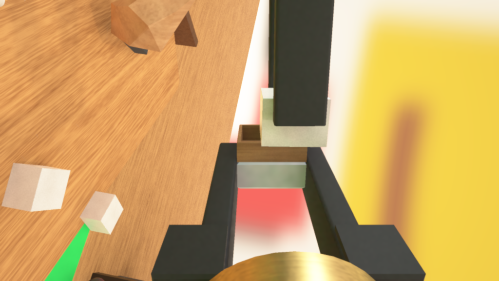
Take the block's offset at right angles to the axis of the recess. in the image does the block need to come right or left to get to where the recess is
left
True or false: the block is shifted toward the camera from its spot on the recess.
True
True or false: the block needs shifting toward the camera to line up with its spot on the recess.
False
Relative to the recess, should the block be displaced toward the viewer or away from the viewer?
Away from the viewer
